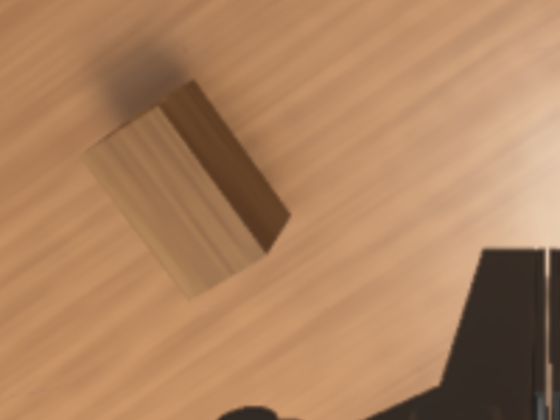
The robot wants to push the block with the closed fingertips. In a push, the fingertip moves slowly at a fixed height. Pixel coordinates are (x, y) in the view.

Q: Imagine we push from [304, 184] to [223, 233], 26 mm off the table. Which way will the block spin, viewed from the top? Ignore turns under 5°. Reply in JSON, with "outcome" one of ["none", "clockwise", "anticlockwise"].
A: {"outcome": "clockwise"}
